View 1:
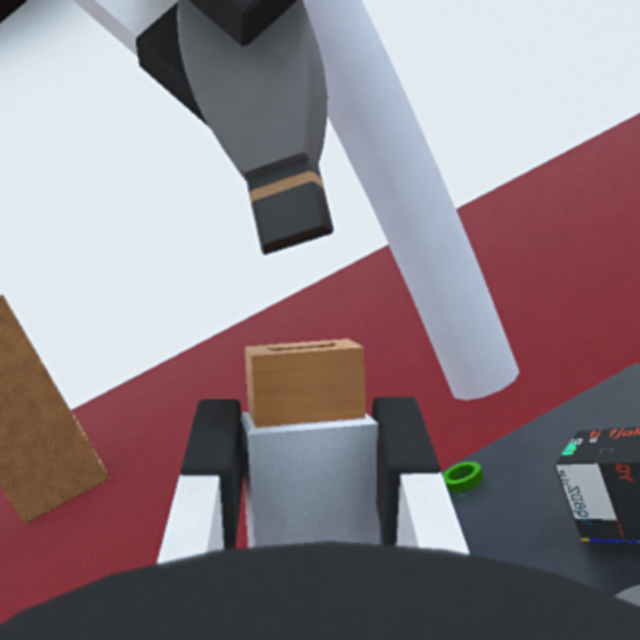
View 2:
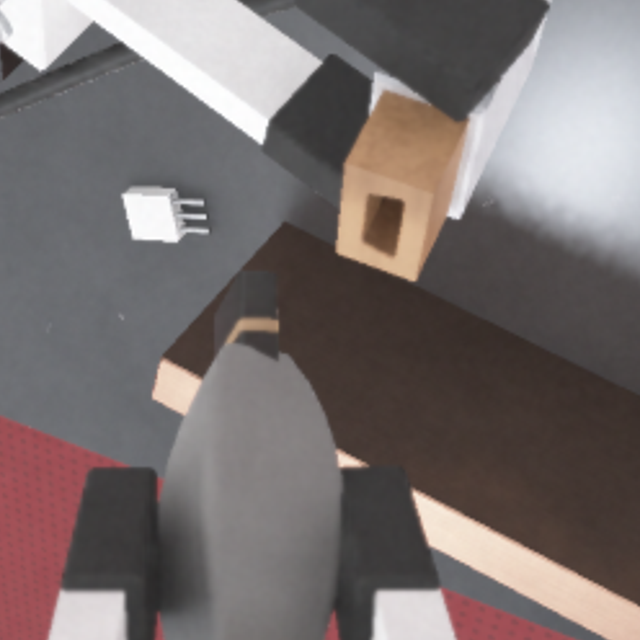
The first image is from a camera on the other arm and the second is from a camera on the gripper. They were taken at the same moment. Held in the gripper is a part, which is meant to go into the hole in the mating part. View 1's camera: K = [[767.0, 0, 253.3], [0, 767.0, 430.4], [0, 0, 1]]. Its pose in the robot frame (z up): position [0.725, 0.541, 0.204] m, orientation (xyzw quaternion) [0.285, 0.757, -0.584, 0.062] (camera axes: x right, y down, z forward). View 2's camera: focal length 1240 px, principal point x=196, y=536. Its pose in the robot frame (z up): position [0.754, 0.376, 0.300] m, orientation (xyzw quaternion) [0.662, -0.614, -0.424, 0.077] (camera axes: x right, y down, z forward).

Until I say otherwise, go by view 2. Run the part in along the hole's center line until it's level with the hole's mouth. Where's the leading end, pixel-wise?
x=302, y=186

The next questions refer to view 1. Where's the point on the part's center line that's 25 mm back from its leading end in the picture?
x=260, y=86

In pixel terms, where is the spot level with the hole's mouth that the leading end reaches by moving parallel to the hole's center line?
x=300, y=356

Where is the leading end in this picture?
x=295, y=240

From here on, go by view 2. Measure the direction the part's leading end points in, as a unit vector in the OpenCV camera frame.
[0.01, -0.89, 0.45]

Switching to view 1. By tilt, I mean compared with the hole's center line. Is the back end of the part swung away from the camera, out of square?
Yes

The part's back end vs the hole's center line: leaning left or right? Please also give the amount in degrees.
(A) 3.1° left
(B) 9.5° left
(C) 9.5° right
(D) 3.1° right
B

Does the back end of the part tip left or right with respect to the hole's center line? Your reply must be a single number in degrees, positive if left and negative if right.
9.5

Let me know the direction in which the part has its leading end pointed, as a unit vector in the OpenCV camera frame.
[0.20, 0.96, -0.19]

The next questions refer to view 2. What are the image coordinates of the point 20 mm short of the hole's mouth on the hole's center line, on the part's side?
x=314, y=359

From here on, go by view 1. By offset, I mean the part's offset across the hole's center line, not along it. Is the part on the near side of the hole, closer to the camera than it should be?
Yes

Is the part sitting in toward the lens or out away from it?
in

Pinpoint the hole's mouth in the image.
x=302, y=346

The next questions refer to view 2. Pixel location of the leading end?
x=243, y=297

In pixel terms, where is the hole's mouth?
x=381, y=225

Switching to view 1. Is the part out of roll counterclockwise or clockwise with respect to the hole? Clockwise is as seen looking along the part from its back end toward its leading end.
Clockwise

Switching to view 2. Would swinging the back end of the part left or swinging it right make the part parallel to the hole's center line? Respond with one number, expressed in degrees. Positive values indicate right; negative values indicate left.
-23.0

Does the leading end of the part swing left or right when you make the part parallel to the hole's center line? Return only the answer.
Right
